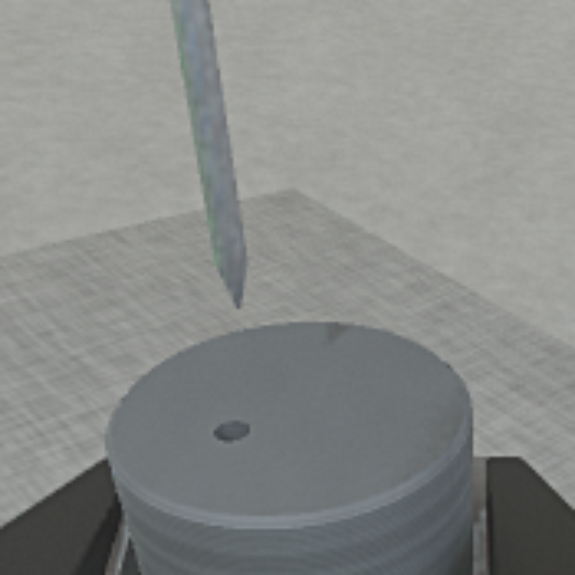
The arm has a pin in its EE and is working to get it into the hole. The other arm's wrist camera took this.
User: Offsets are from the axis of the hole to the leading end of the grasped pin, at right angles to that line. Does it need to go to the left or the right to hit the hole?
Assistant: left

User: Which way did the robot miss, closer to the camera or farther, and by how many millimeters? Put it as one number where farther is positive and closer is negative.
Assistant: +1.0 mm

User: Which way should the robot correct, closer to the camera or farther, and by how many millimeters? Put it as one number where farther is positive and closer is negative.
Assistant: -1.0 mm
